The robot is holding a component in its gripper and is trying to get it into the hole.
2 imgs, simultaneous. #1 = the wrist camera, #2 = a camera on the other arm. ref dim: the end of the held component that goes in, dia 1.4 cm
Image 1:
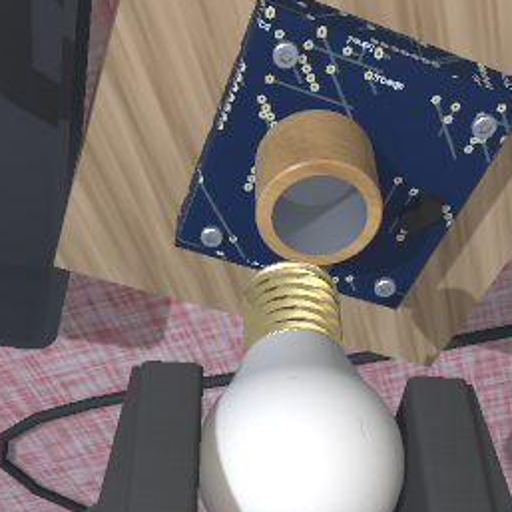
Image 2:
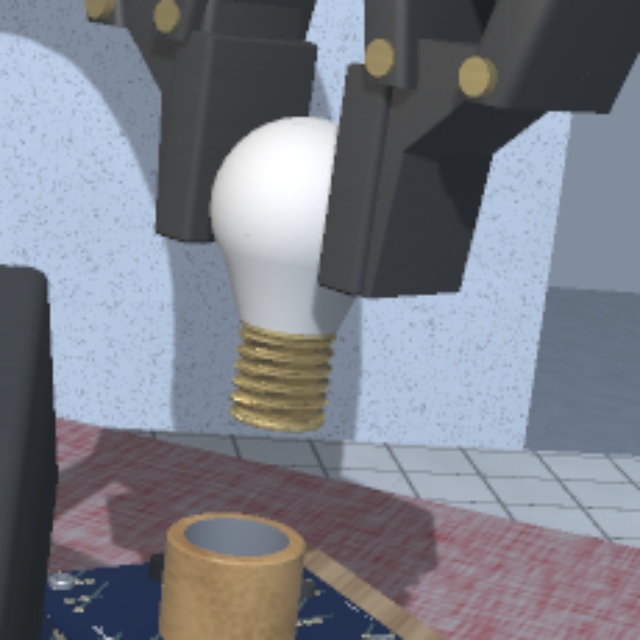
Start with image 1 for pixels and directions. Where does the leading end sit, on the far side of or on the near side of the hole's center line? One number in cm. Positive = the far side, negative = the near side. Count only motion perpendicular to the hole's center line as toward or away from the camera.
-0.10
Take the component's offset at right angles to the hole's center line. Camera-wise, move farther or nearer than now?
Farther
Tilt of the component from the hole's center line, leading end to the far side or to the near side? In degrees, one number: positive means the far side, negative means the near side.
-2
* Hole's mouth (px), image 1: (319, 217)
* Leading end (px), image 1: (290, 295)
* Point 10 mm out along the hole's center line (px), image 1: (323, 256)
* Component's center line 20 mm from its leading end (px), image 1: (296, 401)
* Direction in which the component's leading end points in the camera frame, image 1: [-0.02, -0.77, 0.64]
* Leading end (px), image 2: (276, 419)
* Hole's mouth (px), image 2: (236, 536)
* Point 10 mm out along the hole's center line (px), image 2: (243, 471)
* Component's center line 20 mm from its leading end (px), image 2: (294, 280)
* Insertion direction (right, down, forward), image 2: [-0.11, 0.96, 0.26]
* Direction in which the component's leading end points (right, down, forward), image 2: [-0.13, 0.96, 0.23]
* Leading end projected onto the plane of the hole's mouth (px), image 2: (262, 548)
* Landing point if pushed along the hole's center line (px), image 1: (285, 214)
